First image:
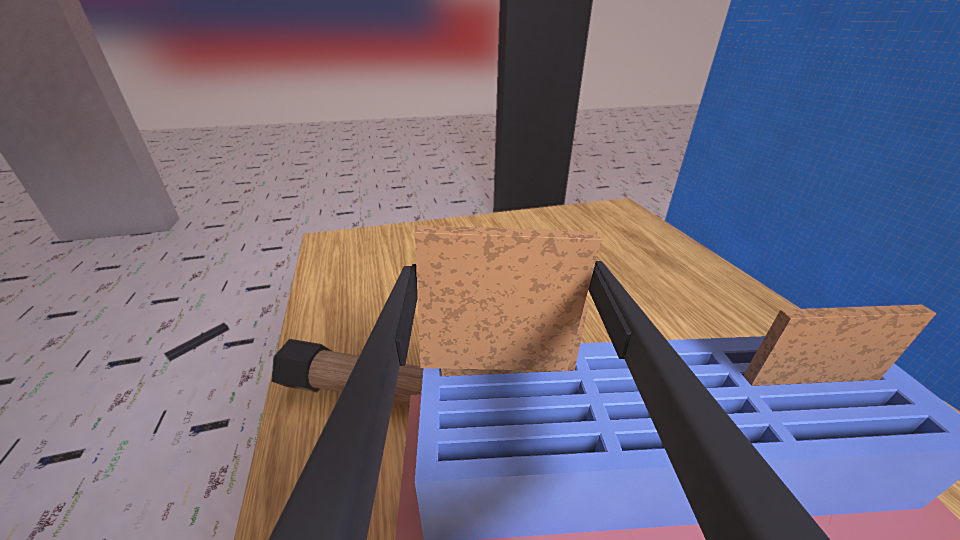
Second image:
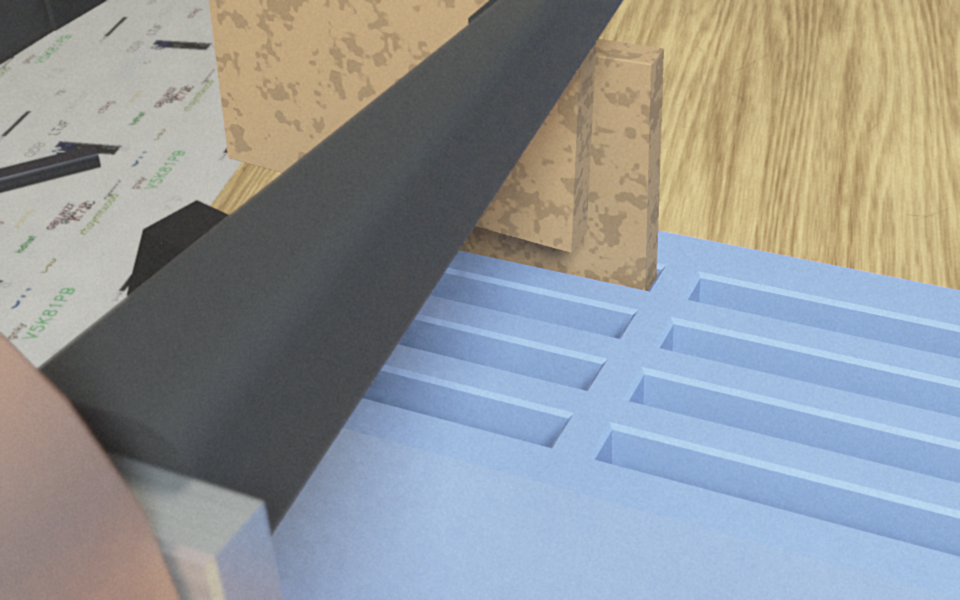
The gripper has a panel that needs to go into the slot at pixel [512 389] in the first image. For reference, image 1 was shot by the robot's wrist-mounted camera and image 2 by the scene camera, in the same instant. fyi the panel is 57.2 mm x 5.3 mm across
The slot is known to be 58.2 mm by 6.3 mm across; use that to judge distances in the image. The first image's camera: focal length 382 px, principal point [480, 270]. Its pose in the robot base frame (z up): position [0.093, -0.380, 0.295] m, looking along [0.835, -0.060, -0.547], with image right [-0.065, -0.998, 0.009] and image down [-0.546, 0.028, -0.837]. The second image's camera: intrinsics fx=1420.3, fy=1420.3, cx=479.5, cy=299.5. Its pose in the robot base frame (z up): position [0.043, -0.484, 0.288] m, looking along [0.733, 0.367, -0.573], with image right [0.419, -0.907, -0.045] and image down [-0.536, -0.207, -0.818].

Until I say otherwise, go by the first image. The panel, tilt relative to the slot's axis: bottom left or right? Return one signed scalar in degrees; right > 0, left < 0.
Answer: -3

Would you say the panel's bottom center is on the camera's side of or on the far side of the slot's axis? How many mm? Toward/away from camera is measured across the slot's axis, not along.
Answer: far side, 2.1 mm

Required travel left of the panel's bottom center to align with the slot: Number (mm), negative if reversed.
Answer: -7.7

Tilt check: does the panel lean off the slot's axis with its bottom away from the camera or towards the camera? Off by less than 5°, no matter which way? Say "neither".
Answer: neither

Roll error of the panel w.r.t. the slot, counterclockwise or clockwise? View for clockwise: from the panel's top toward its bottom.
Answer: clockwise
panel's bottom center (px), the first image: [494, 364]
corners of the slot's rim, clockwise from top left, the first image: [439, 387], [580, 380], [584, 392], [439, 399]
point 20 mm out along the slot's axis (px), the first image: [514, 354]
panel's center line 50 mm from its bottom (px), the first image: [506, 255]
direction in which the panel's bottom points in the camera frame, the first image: [-0.06, 0.84, 0.54]
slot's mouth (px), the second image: [439, 281]
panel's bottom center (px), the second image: [399, 195]
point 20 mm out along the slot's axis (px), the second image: [430, 162]
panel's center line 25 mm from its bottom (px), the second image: [393, 38]
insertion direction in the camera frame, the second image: [0.05, 0.82, 0.57]
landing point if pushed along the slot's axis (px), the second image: [405, 260]
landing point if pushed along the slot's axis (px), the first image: [493, 384]

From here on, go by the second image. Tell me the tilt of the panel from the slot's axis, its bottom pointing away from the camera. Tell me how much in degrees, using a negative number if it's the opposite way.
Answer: 1

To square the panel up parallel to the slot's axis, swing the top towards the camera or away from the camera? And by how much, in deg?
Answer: away, 1°

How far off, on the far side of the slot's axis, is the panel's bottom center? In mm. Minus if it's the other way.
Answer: 6.5
